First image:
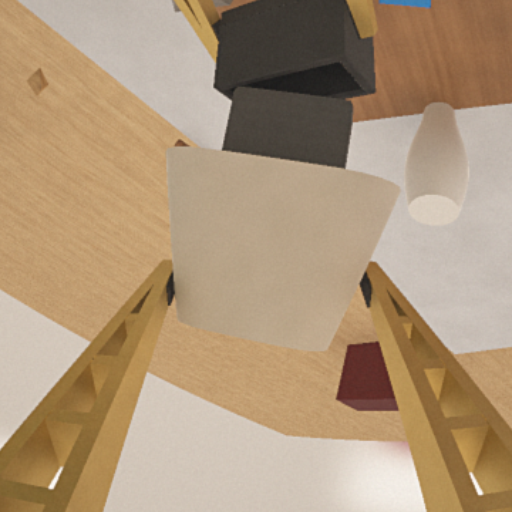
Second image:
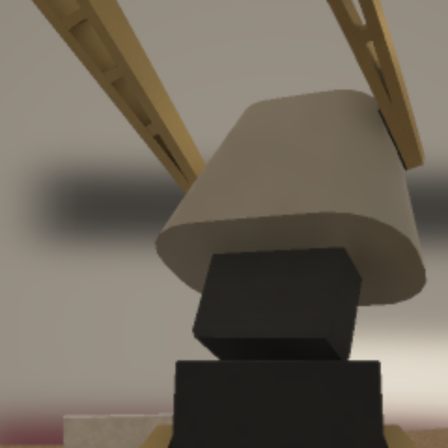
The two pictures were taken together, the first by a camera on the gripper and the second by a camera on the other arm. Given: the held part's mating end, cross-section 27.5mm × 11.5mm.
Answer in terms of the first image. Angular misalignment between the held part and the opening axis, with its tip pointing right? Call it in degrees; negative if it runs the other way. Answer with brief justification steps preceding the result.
Tip at (296,101)
50 mm back along its center line: (256,313)
If it were straight, that would be at (287,317)
The difference has a component of 31.6 px left
At about 4.61 px/mm, that's 31.6 / 4.61 = 6.9 mm
Its tail end leans asin(6.9 / 50) = 8° that way, so its tip points right
Answer: 8
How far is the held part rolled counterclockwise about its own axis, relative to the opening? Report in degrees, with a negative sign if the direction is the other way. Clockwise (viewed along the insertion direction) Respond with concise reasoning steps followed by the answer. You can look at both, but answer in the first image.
Across its tip, its midline runs from (242,94) to (350,108)
Matched to the opening, that would run from (251,102) to (346,100)
So it's rolled about 23° clockwise
Answer: -23
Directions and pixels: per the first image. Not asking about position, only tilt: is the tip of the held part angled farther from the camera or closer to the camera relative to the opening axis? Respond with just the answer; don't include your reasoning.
Closer
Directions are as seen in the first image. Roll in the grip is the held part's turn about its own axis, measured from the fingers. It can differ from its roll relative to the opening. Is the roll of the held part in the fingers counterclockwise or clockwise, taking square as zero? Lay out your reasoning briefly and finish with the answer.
Across its tip, its midline runs from (242,94) to (350,108)
Square in the fingers, that would run from (241,91) to (350,111)
So it's rolled about 9° counterclockwise
Answer: Counterclockwise
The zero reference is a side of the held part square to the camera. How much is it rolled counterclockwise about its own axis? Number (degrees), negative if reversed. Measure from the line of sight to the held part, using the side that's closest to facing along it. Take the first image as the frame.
9
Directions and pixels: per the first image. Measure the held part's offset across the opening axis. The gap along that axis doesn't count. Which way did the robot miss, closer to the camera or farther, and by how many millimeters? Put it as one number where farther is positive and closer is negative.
-2.7 mm
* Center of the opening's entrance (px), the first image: (294,90)
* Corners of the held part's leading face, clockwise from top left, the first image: (238,86), (351,100), (350,115), (247,102)
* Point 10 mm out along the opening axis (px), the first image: (293,127)
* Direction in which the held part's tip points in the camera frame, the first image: [0.19, -0.97, 0.12]
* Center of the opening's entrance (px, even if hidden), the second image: (278,376)
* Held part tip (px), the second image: (268,350)
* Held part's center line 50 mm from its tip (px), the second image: (313,143)
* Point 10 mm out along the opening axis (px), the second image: (278,325)
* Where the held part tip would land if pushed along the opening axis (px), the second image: (268,372)
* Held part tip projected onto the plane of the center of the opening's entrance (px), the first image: (296,85)
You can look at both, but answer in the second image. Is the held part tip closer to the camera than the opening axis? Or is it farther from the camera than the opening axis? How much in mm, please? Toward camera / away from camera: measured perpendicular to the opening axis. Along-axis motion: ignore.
Closer, 2.1 mm
